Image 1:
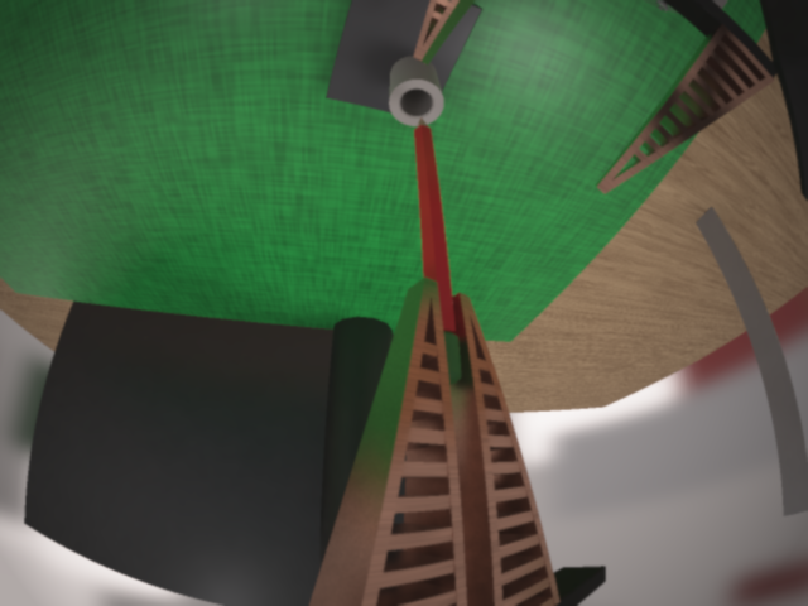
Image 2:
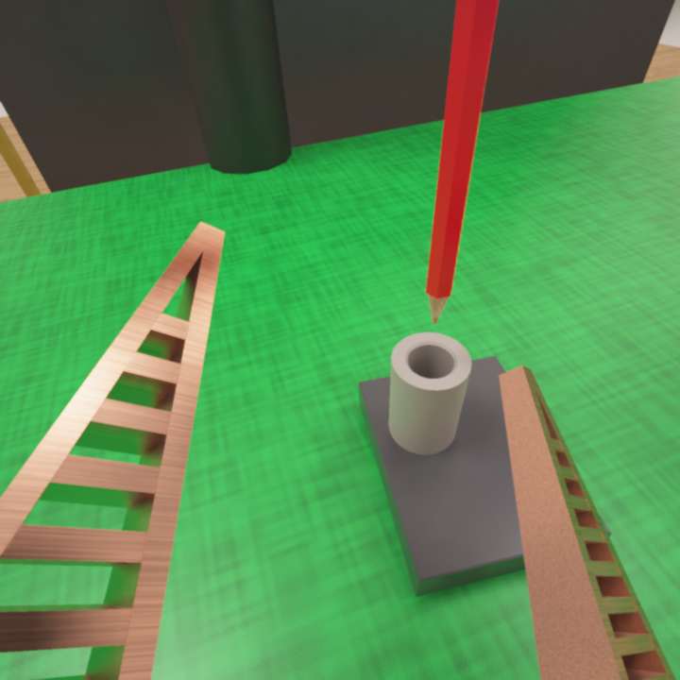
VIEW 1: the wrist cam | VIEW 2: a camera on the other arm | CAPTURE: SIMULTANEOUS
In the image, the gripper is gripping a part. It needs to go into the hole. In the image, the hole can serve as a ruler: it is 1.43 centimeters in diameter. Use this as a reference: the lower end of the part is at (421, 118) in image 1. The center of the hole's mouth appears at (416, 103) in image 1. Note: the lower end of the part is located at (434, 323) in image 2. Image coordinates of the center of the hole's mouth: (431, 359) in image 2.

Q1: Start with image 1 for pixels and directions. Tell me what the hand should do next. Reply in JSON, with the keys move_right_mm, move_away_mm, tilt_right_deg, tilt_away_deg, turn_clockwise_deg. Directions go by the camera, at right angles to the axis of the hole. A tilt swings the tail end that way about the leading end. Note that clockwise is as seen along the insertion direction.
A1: {"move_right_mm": -1.2, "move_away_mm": 0.5, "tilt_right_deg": 0, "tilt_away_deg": 0, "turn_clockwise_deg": 0}
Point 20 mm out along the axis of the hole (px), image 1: (418, 124)
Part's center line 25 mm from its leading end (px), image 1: (425, 151)
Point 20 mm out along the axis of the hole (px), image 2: (437, 310)
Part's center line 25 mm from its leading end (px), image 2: (444, 245)
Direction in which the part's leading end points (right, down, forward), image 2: [0.05, 0.71, 0.70]
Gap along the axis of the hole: 16.0 mm
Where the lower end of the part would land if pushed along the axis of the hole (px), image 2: (429, 362)
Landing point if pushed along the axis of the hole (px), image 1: (419, 102)
